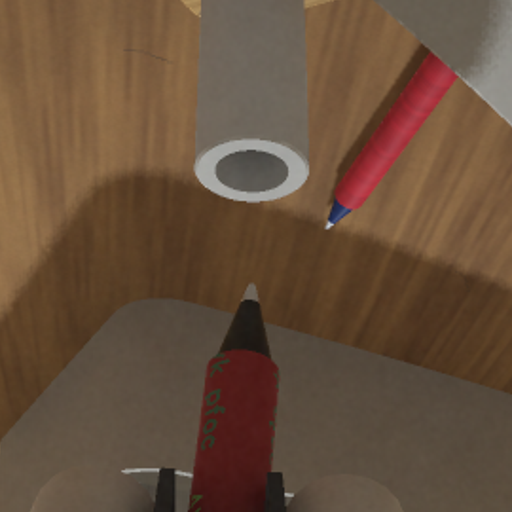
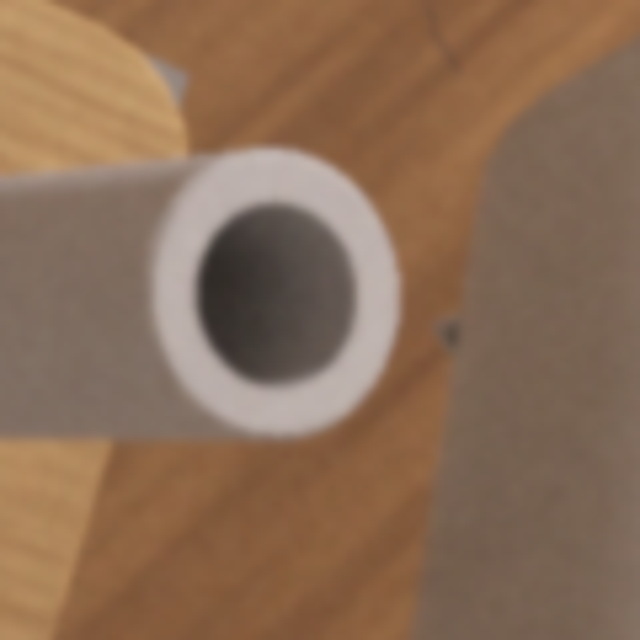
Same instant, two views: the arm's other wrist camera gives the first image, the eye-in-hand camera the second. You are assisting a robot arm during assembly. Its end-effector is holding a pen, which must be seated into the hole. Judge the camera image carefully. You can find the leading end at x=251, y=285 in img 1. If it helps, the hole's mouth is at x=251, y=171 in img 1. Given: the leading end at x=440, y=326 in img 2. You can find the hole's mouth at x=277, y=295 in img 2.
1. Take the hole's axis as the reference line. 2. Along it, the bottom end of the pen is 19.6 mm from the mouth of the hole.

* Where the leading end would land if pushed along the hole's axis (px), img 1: x=253, y=158
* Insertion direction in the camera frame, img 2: [-0.62, -0.01, 0.78]
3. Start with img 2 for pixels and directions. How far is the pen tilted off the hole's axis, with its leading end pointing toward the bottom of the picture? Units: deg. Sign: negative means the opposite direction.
-10
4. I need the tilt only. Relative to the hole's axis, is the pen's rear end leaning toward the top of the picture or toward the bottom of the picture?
Down
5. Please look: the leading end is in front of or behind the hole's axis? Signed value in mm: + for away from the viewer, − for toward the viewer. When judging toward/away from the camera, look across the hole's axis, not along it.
-2.5
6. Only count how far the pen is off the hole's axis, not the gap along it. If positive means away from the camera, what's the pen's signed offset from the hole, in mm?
-2.5 mm
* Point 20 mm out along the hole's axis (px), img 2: x=484, y=284
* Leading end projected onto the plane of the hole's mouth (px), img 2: x=238, y=334
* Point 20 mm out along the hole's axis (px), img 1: x=250, y=300
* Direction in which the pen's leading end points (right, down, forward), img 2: [-0.54, -0.19, 0.82]
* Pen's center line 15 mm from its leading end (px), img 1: x=241, y=383
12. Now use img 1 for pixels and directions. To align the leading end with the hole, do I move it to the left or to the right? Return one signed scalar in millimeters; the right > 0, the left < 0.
-0.2
